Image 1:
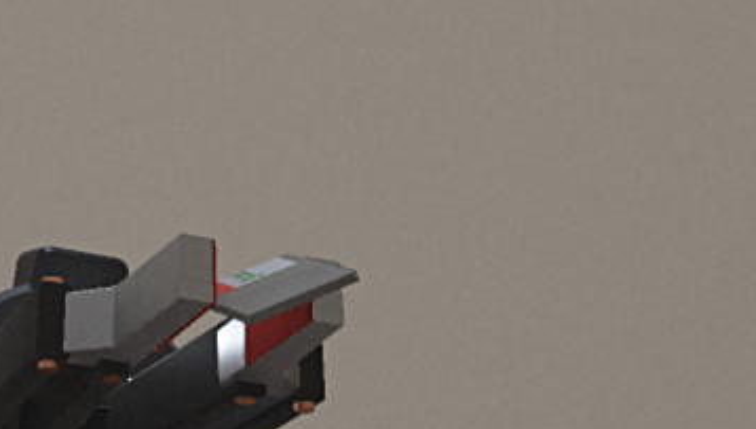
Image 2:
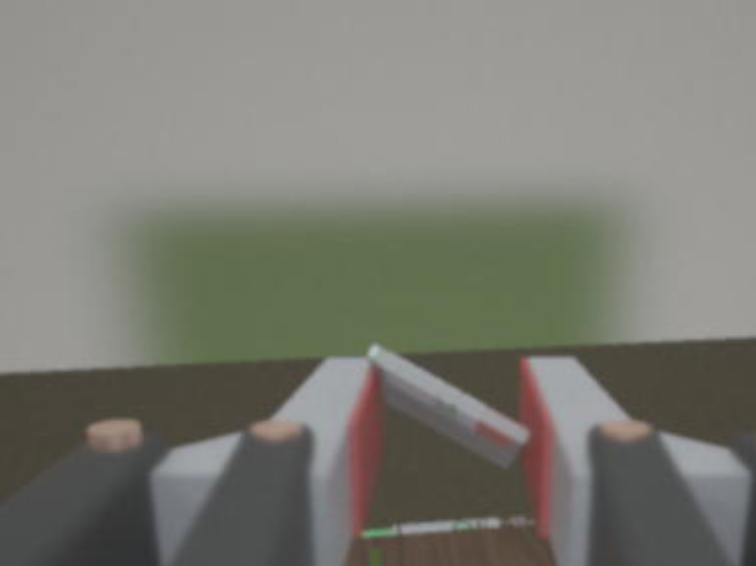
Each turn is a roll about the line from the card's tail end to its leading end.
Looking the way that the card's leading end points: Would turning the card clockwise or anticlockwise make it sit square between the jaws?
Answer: anticlockwise
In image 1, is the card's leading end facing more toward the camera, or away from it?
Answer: toward
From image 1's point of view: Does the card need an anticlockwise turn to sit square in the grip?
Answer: no
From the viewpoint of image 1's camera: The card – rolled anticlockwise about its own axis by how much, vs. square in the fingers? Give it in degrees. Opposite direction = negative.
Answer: 30
